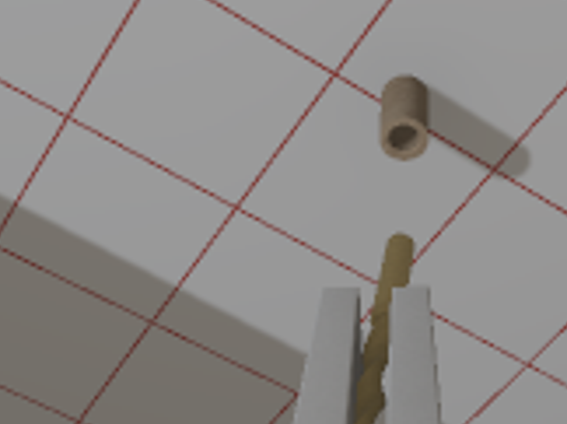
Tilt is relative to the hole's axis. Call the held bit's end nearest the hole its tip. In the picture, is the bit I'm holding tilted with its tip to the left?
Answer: No
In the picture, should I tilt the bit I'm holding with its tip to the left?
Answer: Yes
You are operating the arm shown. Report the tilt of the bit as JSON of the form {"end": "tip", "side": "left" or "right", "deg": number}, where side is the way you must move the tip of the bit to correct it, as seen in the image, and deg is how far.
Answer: {"end": "tip", "side": "left", "deg": 5}
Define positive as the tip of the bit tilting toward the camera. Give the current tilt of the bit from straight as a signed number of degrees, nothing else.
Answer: -8
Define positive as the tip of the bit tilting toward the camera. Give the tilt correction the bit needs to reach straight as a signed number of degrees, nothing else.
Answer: 8
